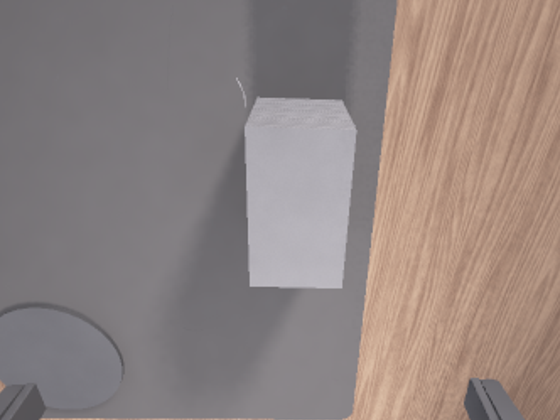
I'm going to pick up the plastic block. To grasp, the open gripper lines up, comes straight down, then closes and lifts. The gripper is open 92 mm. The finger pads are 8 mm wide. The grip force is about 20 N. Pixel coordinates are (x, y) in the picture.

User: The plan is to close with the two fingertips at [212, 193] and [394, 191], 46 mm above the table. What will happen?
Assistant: It's held firmly, and lifts cleanly.
